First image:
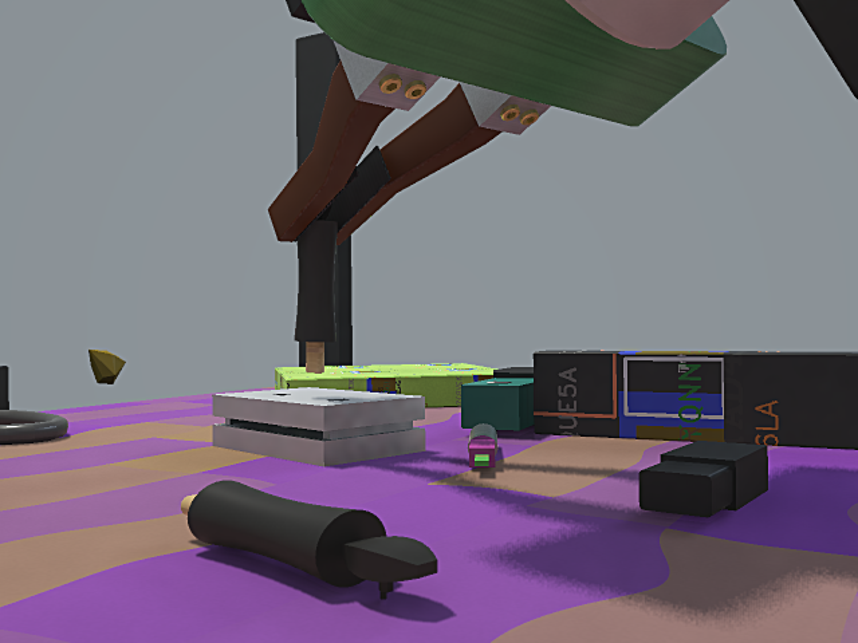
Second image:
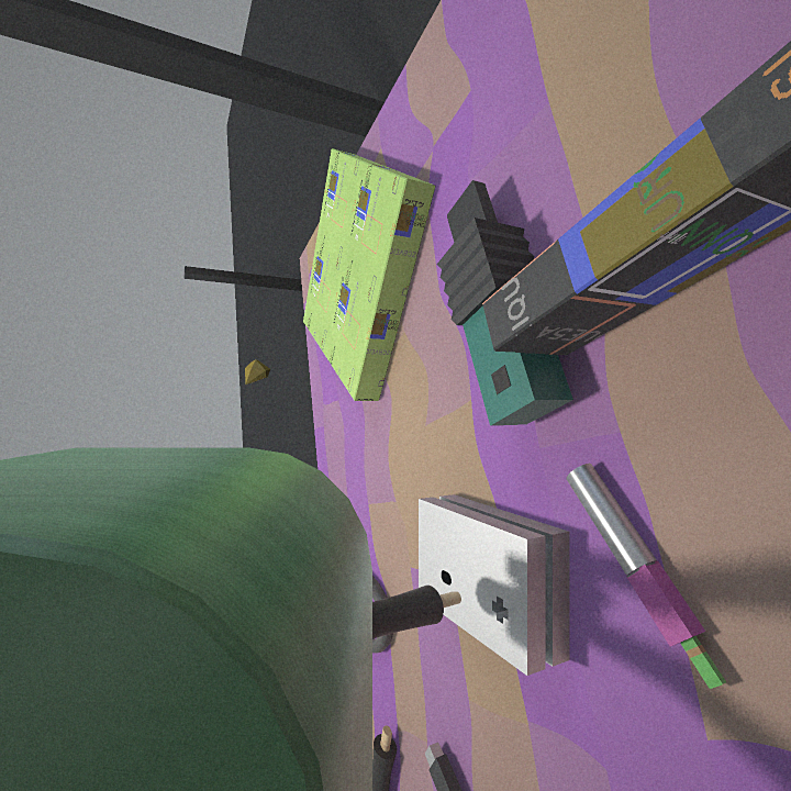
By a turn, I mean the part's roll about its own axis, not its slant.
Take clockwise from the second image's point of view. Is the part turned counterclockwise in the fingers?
Yes
